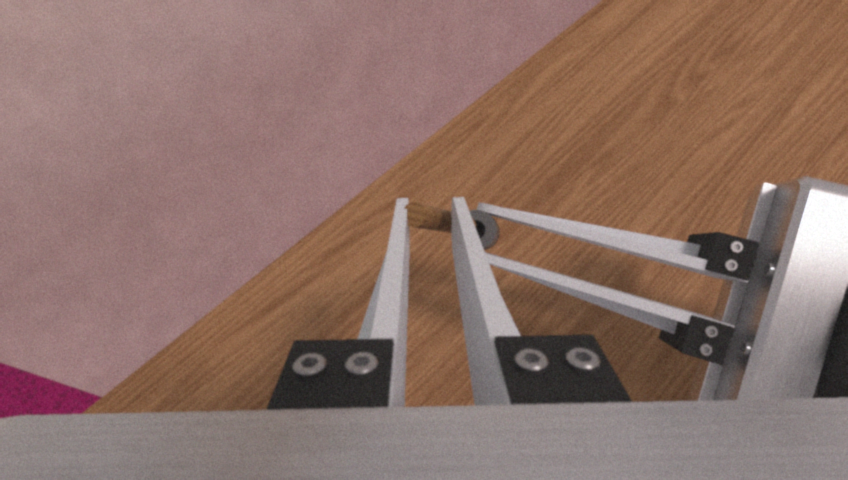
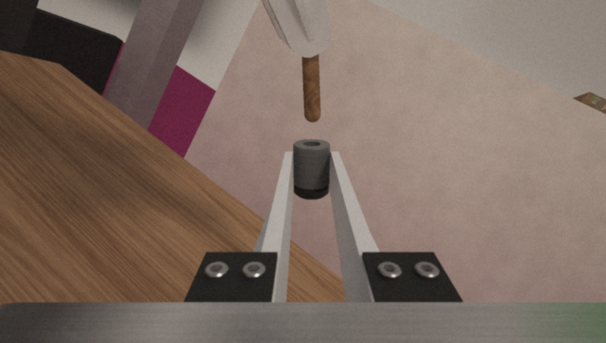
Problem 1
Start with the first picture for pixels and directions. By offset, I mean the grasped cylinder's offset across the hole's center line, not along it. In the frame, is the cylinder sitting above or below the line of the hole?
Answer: Above
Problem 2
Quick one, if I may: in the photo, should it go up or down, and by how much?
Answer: Down, 1.1 mm
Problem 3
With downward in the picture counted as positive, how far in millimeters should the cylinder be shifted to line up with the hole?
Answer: +1.1 mm
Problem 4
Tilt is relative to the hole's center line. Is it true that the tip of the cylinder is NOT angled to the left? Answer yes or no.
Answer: yes
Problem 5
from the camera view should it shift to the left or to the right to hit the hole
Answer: to the right
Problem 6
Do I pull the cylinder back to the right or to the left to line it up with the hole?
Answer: right
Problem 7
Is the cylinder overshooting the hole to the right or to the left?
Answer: left
